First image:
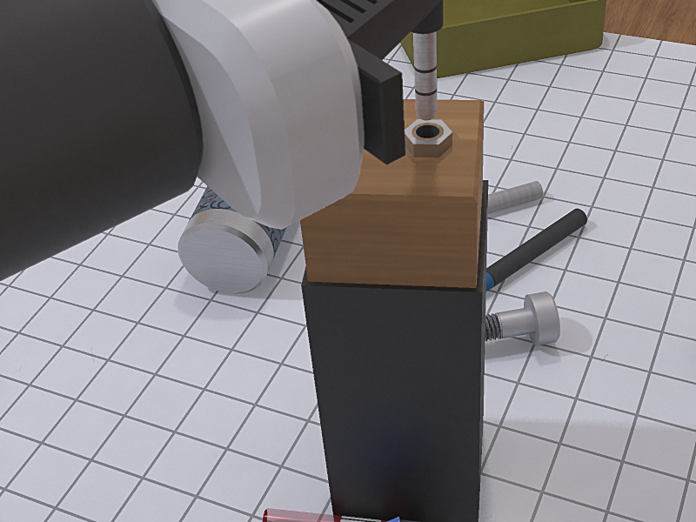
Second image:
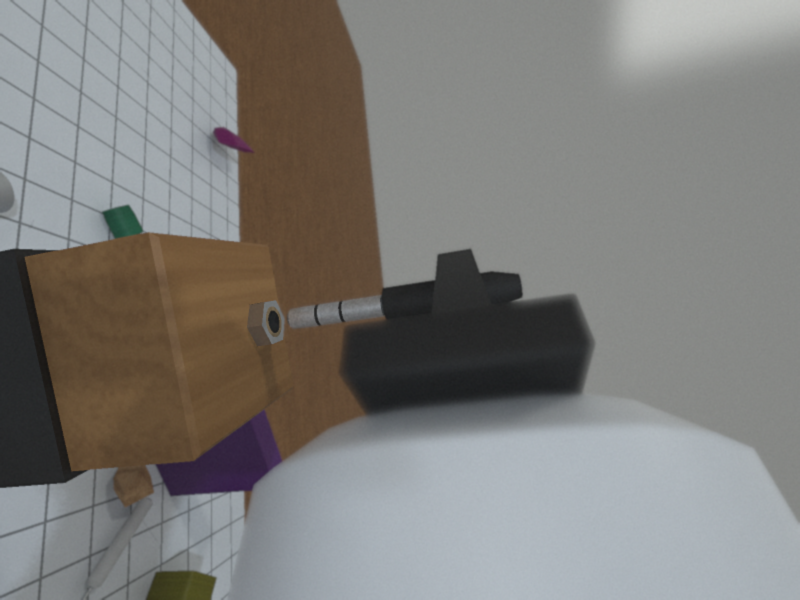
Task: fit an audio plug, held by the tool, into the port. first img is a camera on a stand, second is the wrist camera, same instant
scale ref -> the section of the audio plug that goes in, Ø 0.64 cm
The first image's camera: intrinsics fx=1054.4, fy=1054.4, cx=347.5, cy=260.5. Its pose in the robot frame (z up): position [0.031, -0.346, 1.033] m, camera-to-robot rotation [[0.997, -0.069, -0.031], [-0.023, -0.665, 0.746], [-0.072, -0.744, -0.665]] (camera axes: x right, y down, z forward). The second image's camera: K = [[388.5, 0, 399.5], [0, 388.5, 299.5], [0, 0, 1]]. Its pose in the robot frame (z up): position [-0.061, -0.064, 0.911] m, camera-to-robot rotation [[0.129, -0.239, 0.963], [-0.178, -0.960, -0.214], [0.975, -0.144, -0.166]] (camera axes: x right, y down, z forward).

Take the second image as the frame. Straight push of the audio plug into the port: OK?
Yes. It's lined up and straight, so slide it straight in.
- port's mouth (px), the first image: [427, 131]
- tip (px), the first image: [426, 116]
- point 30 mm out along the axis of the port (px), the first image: [425, 42]
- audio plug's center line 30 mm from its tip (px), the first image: [424, 24]
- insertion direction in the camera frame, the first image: [0.07, 0.74, 0.66]
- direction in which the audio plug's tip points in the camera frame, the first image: [0.07, 0.74, 0.67]
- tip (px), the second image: [290, 319]
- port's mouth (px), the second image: [274, 321]
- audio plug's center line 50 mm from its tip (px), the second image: [454, 295]
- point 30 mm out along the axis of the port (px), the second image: [368, 307]
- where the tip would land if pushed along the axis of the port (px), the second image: [273, 321]
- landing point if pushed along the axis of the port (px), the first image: [427, 131]
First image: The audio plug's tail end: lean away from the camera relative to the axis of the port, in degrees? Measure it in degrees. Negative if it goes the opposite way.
0.0
